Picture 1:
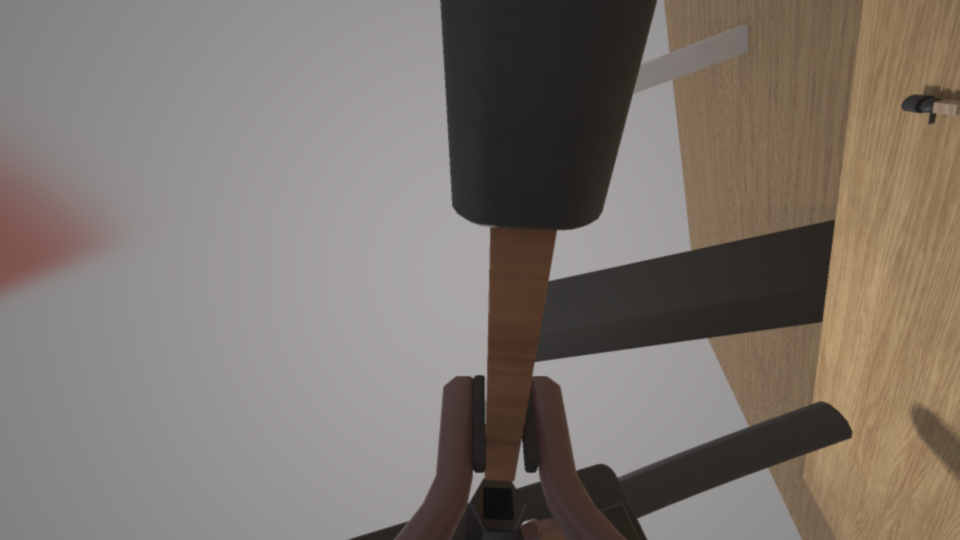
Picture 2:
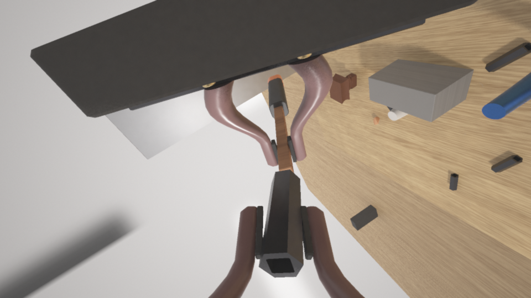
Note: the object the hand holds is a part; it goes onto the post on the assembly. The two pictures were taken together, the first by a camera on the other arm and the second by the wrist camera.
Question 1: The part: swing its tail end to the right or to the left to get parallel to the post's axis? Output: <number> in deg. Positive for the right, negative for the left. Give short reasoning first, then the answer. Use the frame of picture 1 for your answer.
Leading end at (498, 503)
10 mm back along its center line: (493, 525)
If it were straight, that would be at (496, 516)
The difference has a component of 2.3 px to the left
At about 4.23 px/mm, that's 2.3 / 4.23 = 0.5 mm
Its tail end leans asin(0.5 / 10) = 3° that way, so its leading end points to the right
Answer: 3

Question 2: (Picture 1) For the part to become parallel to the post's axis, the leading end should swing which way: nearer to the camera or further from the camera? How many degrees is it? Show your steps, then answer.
Leading end at (498, 503)
10 mm back along its center line: (493, 525)
If it were straight, that would be at (496, 516)
The difference has a component of 9.3 px nearer to the camera
At about 4.92 px/mm, that's 9.3 / 4.92 = 1.9 mm
Its tail end leans asin(1.9 / 10) = 11° that way, so its leading end points further from the camera
Answer: nearer, 11 degrees

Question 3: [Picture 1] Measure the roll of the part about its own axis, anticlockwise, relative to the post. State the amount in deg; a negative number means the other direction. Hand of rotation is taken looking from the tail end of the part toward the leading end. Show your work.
Across its leading end, its midline runs from (471, 501) to (525, 504)
Matched to the post, that would run from (471, 500) to (525, 506)
So it's rolled about 4° clockwise
Answer: -4

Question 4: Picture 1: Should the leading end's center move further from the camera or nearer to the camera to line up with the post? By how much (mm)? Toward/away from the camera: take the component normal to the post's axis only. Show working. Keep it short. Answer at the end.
Picture 1: leading end at (498, 503), post at (500, 465)
Picture 2: leading end at (285, 180), post at (286, 172)
Let g be the gap along the axis, d the offset away from picture 1's camera, and s the offset to the right in picture 1
s ≈ 0.4 mm
In picture 1 it looks 7.5 mm out along the axis: 0.35 g - 0.93 d + 0.01 s = 7.5
In picture 2 it looks 3.2 mm out along the axis: 0.71 g + 0.68 d - 0.19 s = 3.2
Solving: g = 9.1 mm, d = -4.6 mm
Answer: further, 4.6 mm

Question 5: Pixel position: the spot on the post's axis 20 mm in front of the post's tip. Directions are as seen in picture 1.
(497, 496)

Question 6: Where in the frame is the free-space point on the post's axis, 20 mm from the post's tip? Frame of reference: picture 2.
(290, 207)

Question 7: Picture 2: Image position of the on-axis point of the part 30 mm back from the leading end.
(282, 240)

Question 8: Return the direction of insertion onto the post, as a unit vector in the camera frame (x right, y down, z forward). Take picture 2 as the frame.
[0.00, -0.62, 0.79]

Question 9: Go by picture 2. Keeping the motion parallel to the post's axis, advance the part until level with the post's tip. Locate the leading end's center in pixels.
(284, 166)

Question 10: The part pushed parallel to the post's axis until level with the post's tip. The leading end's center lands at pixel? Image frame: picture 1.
(499, 488)

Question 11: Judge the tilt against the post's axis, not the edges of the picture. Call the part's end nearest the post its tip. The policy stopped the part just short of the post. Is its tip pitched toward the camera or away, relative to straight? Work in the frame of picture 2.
Its tip is pitched away from the camera.

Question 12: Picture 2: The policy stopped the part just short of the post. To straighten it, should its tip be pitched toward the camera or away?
Its tip should be pitched toward the camera.
